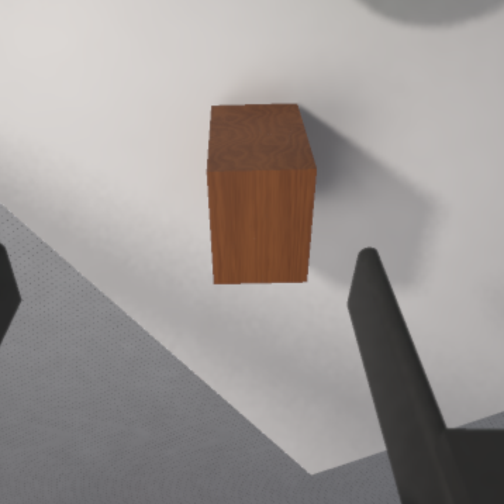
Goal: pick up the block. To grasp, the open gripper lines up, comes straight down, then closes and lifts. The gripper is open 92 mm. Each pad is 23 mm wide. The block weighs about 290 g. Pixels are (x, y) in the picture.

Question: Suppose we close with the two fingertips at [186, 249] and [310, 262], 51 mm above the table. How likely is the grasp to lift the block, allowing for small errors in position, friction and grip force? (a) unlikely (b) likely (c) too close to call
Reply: a
